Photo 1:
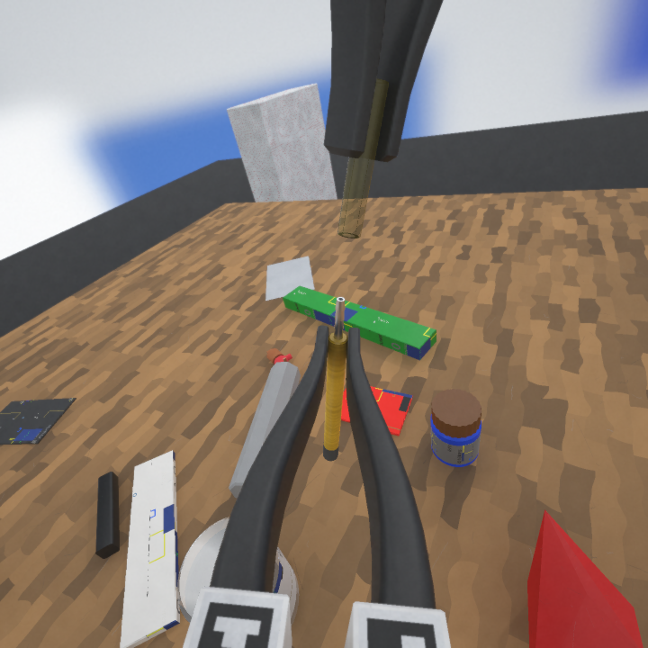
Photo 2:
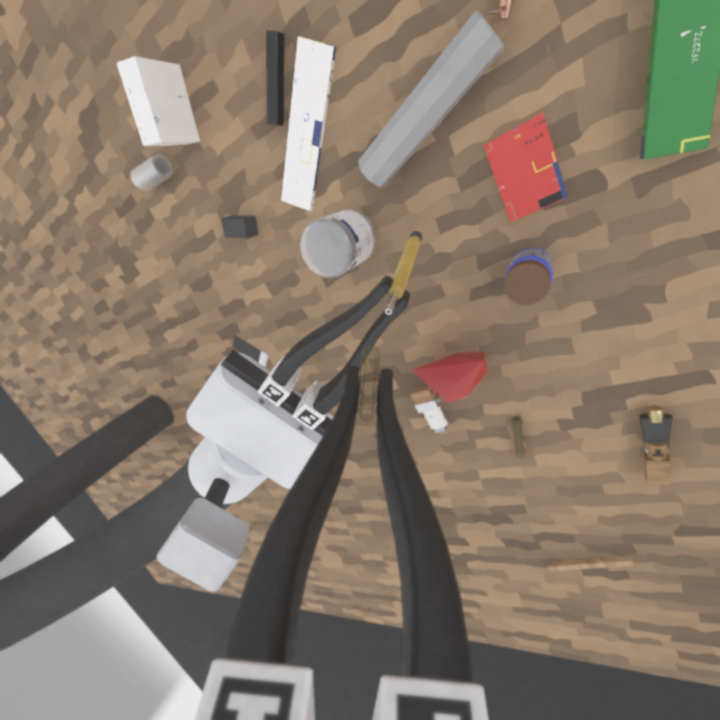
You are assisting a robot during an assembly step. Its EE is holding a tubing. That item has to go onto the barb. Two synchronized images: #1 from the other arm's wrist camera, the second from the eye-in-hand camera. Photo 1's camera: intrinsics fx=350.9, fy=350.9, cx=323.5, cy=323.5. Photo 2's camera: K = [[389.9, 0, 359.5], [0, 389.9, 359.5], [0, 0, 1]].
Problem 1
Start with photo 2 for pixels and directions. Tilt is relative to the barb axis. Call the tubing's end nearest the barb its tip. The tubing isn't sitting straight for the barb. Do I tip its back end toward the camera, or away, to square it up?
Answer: Away
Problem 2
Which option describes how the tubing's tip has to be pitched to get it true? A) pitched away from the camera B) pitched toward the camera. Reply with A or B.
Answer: B
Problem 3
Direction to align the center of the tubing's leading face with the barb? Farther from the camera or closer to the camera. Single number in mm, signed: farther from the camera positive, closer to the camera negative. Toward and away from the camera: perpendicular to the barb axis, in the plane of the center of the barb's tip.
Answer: -5.6
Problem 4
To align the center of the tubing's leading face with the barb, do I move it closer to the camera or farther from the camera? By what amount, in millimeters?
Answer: 5.6 mm closer
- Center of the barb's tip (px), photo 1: (340,299)
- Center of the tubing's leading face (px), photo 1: (348,235)
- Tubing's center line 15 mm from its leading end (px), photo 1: (356,189)
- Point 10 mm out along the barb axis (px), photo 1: (342,277)
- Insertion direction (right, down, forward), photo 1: [-0.03, 0.80, 0.60]
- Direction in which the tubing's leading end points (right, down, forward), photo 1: [-0.13, 0.88, 0.46]
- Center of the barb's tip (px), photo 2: (388,311)
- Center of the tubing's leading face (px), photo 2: (371,353)
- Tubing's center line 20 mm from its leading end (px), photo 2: (369,378)
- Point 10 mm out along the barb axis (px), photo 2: (384,322)
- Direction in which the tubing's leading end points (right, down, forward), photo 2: [0.07, -0.55, 0.83]
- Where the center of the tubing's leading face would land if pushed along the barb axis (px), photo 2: (383,320)
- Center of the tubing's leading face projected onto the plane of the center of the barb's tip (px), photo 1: (343,306)
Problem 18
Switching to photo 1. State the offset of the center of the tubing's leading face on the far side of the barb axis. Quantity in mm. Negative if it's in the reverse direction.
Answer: -5.5
